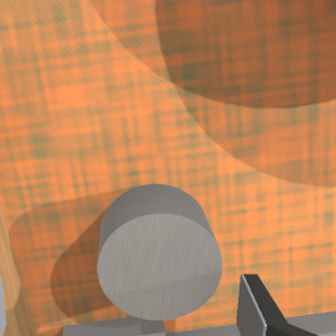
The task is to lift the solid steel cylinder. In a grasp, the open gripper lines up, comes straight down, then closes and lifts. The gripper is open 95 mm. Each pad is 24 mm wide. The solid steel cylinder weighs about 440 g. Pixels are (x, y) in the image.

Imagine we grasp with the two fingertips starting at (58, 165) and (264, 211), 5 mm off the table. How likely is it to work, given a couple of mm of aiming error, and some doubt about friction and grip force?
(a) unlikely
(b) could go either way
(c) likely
b
